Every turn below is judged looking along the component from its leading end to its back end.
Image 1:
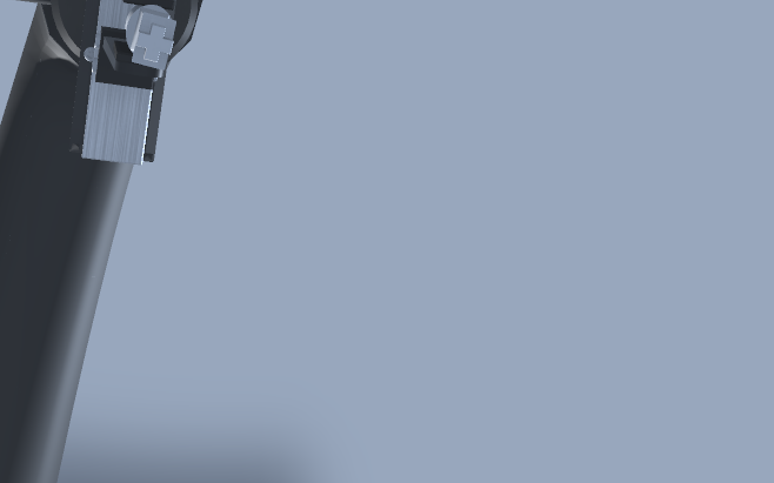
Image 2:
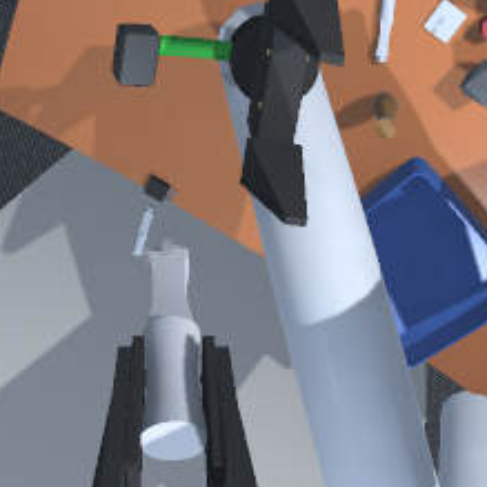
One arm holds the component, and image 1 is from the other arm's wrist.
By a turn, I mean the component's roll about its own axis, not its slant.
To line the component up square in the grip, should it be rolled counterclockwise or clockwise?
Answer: counterclockwise

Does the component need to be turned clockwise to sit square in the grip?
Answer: no

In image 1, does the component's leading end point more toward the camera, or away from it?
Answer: toward

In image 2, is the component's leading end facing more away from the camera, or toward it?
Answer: away
